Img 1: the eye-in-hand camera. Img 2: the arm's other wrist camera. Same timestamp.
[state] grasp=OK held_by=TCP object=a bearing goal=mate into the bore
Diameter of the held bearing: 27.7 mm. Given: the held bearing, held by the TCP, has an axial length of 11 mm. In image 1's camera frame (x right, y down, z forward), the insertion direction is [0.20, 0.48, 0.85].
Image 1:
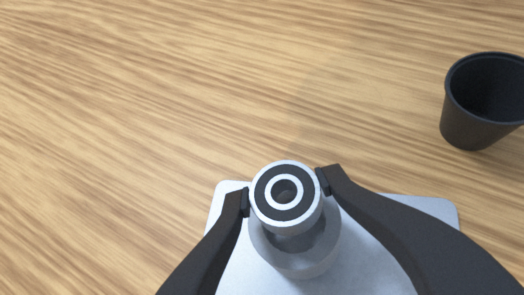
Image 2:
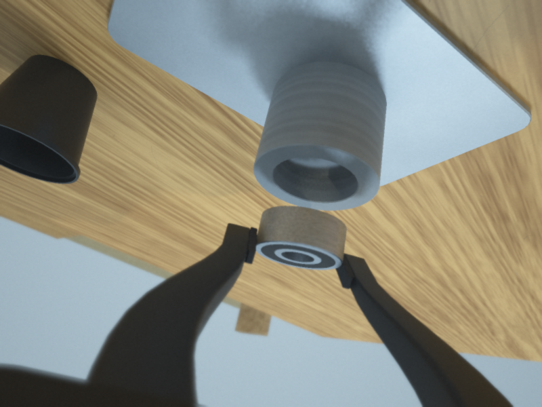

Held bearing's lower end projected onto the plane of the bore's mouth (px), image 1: (292, 212)
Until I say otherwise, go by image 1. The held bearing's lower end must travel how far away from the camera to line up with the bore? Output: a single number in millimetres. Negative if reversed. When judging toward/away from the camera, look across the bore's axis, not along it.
-3.3
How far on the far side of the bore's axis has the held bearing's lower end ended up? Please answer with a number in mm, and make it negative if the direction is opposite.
3.3
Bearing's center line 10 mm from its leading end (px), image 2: (298, 253)
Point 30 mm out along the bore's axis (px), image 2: (299, 269)
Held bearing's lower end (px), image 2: (303, 223)
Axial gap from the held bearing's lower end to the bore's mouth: 14.0 mm
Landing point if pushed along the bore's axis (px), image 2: (310, 186)
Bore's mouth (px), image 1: (293, 220)
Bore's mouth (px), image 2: (314, 182)
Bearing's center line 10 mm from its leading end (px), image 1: (284, 192)
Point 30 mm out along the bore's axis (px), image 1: (283, 196)
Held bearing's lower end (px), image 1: (288, 202)
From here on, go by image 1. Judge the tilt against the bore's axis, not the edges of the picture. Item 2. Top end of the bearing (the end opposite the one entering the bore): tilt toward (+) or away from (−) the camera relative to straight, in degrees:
-3°
